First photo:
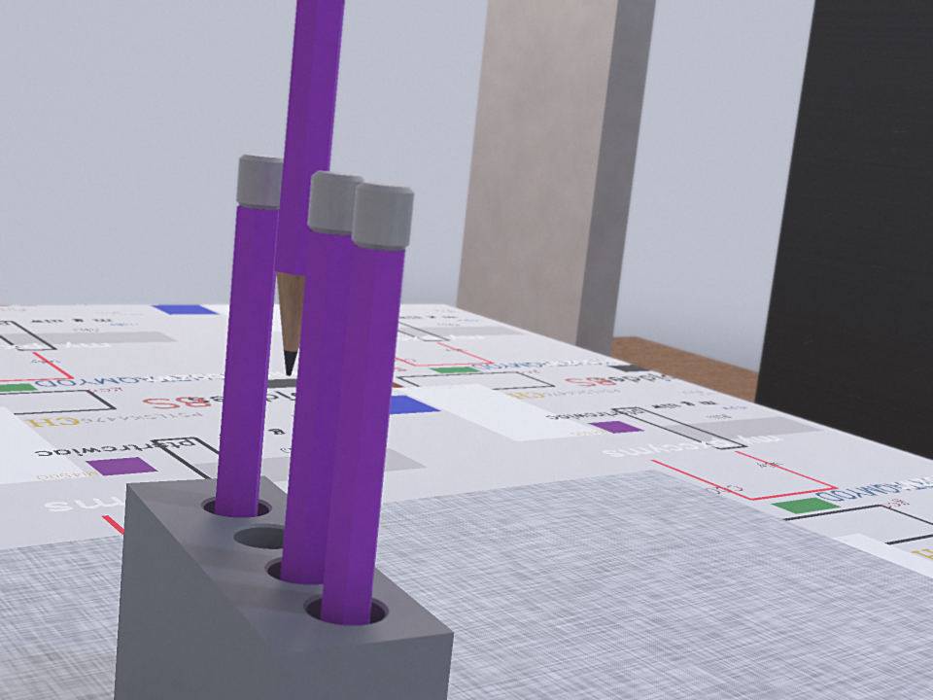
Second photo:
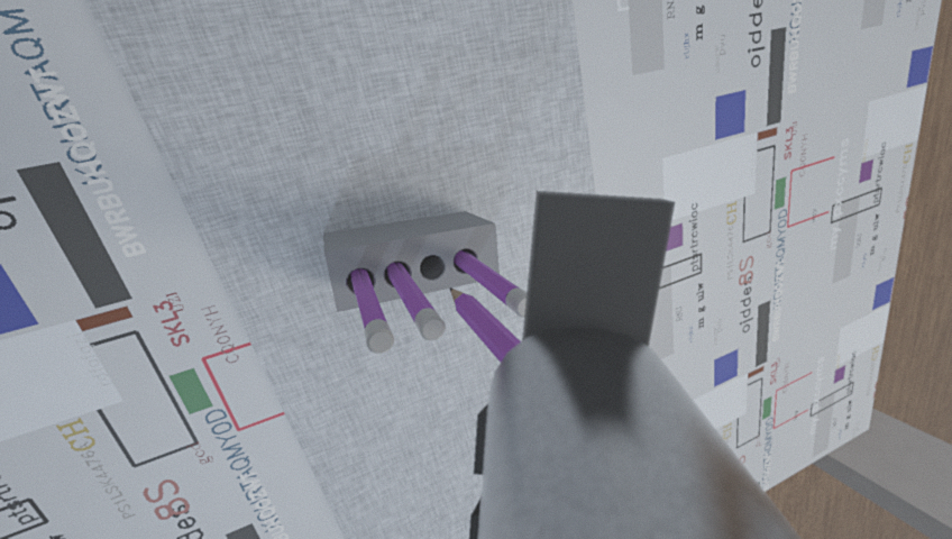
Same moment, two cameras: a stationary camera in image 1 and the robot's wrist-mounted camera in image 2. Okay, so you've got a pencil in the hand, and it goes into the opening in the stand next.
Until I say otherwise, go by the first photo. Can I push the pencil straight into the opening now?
Yes. It's lined up and straight, so guide it straight in.
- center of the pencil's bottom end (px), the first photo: [288, 375]
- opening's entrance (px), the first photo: [268, 535]
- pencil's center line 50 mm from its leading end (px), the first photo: [309, 134]
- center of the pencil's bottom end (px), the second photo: [450, 288]
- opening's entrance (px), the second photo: [432, 267]
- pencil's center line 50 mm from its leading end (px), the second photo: [487, 327]
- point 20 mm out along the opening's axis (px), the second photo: [442, 277]
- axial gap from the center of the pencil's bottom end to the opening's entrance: 35 mm
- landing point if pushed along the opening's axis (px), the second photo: [432, 270]
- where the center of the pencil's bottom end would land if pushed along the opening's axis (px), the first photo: [275, 535]
